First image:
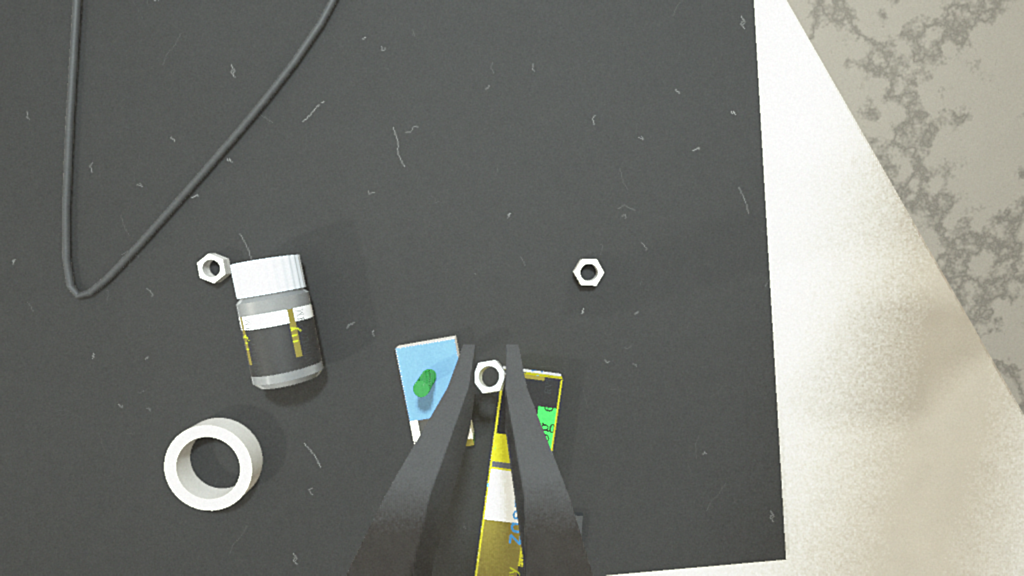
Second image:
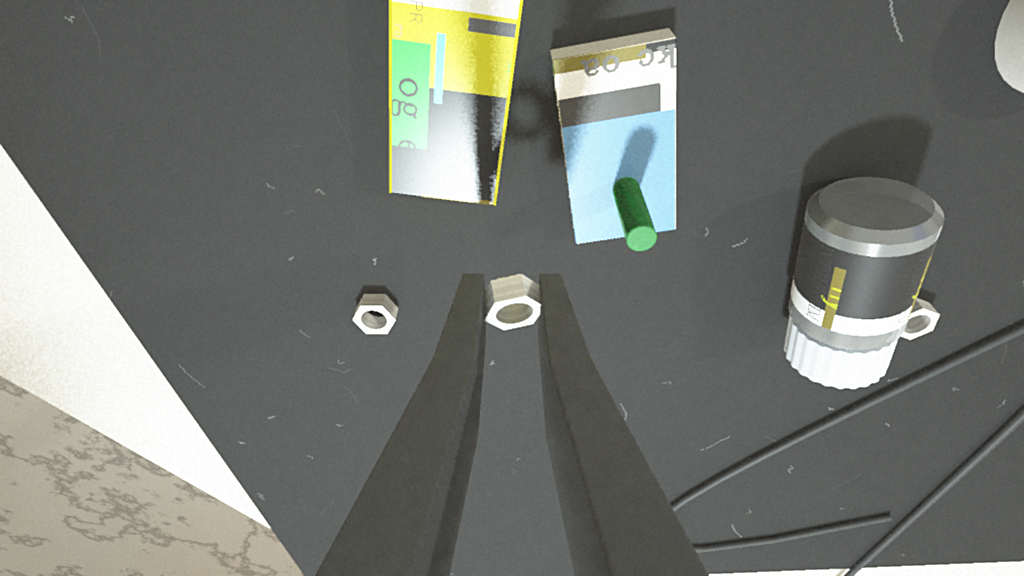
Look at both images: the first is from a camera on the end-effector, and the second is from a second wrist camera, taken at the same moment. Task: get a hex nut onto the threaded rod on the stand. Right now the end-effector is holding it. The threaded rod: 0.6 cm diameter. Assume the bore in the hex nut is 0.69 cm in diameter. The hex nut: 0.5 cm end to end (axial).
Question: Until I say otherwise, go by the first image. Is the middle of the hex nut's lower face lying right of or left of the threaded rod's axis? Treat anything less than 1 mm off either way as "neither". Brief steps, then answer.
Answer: Leading end at (492, 377), threaded rod at (421, 389)
Gap along the axis ≈ 7.9 mm
Pushed straight on, it lands at (492, 371)
Its miss has a component of 71.9 px right
Scale that way ≈ 2.9 px/mm
Offset = 71.9 / 2.9 = 24.8 mm
So: Right

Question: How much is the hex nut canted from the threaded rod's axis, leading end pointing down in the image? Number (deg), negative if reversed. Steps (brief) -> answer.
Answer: Leading end at (492, 377)
10 mm back along its center line: (485, 375)
If it were straight, that would be at (490, 384)
The difference has a component of 8.5 px up in the image
At about 3.14 px/mm, that's 8.5 / 3.14 = 2.7 mm
Its back end leans asin(2.7 / 10) = 16° that way, so its leading end points down in the image
So: 16

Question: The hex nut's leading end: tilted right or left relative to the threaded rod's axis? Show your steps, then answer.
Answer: Leading end at (492, 377)
10 mm back along its center line: (485, 375)
If it were straight, that would be at (490, 384)
The difference has a component of 5.1 px left
At about 3.19 px/mm, that's 5.1 / 3.19 = 1.6 mm
Its back end leans asin(1.6 / 10) = 9° that way, so its leading end points right
So: Right

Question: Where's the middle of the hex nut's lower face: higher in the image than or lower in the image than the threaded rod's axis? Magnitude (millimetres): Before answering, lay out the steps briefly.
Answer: Leading end at (492, 377), threaded rod at (421, 389)
Gap along the axis ≈ 7.9 mm
Pushed straight on, it lands at (492, 371)
Its miss has a component of 17.4 px up in the image
Scale that way ≈ 2.85 px/mm
Offset = 17.4 / 2.85 = 6.1 mm
So: Higher, 6.1 mm
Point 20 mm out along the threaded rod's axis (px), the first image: (410, 405)
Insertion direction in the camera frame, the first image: [0.00, -0.08, 1.00]
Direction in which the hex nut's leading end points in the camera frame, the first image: [0.16, 0.20, 0.97]
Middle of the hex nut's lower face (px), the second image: (510, 290)
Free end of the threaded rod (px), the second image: (641, 239)
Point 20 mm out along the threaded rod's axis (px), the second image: (663, 308)
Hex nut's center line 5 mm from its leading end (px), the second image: (514, 313)
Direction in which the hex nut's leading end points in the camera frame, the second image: [-0.16, -0.81, 0.57]
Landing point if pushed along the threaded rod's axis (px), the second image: (510, 265)

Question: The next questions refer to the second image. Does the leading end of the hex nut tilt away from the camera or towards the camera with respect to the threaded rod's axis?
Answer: Towards

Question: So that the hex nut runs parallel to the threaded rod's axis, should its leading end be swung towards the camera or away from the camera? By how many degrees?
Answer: Away, 17 degrees

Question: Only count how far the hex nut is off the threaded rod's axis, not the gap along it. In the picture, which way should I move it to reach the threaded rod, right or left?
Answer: right
